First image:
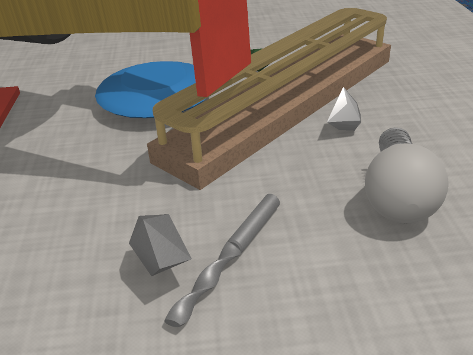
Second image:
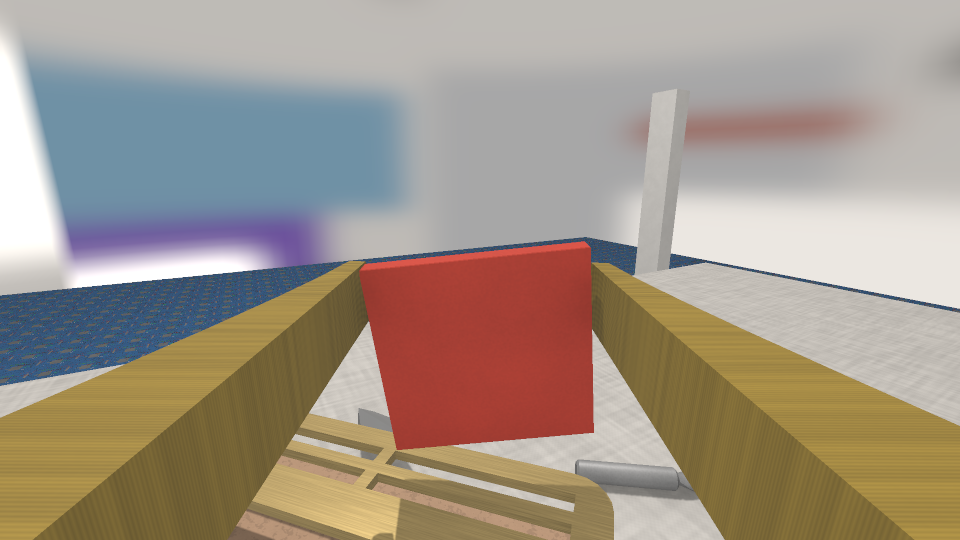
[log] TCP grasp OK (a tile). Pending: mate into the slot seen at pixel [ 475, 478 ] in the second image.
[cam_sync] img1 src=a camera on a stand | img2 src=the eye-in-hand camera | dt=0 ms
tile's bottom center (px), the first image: (226, 78)
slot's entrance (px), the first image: (229, 96)
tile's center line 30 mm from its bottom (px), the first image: (221, 22)
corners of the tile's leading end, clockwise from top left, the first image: (197, 96), (242, 62), (251, 63), (207, 97)
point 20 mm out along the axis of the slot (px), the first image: (227, 64)
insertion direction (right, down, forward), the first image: [0.05, 0.80, 0.59]
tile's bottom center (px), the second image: (494, 435)
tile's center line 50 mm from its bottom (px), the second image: (476, 279)
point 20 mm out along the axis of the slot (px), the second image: (475, 420)
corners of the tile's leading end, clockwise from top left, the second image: (400, 437), (588, 420), (593, 433), (396, 450)
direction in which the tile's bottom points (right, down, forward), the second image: [0.11, 0.94, 0.32]
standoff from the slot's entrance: 14 mm
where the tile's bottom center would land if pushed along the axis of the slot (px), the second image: (493, 475)
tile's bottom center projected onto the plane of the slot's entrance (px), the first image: (227, 101)
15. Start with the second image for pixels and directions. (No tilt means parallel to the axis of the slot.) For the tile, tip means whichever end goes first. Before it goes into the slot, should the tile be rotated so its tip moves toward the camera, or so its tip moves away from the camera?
It should be rotated so its tip moves toward the camera.
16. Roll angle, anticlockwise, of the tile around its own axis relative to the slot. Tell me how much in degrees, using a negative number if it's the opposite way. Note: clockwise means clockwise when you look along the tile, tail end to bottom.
18
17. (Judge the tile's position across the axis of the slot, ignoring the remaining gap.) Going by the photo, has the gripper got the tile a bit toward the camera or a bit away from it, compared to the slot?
A bit away from the camera, 1 mm.
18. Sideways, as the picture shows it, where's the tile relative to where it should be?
Too far right
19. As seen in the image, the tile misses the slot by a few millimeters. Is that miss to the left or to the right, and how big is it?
To the right, 5 mm
